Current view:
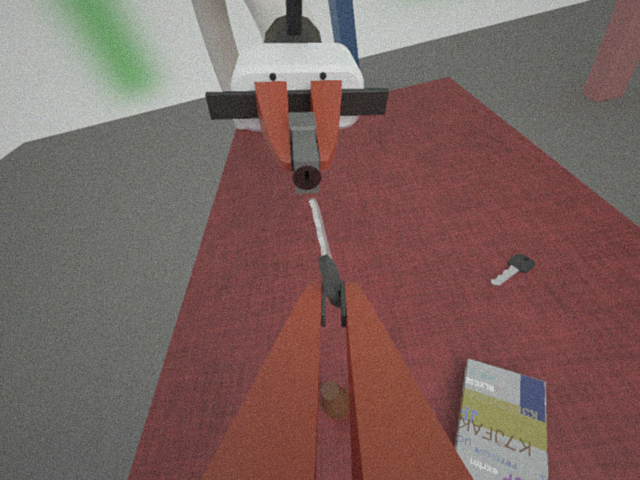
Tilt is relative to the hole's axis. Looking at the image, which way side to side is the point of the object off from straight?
Left
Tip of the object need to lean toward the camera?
No
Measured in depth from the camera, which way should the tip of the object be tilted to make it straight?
Away from the camera
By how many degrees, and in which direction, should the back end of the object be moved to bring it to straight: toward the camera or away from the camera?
15.3°, toward the camera
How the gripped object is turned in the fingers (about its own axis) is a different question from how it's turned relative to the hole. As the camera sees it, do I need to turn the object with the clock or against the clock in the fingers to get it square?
with
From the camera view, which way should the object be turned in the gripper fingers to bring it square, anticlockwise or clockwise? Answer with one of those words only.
clockwise
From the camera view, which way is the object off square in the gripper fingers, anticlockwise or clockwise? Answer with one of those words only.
anticlockwise
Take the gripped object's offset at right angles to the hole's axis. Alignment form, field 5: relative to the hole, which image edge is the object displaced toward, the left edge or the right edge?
Right edge
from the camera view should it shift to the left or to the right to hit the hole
to the left
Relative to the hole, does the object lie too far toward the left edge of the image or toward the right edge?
It lies too far toward the right edge.
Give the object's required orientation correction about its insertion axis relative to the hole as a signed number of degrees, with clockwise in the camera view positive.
22.3°
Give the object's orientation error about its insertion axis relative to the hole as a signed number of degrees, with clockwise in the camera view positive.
-22.3°
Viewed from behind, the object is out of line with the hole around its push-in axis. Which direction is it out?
Counterclockwise
